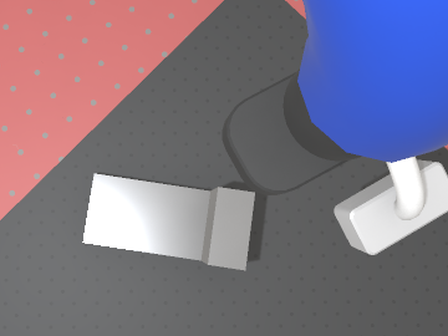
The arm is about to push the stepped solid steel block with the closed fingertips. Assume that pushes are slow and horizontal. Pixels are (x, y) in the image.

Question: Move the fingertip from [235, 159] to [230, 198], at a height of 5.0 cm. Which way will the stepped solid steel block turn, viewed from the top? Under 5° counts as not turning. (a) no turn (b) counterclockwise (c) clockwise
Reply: c
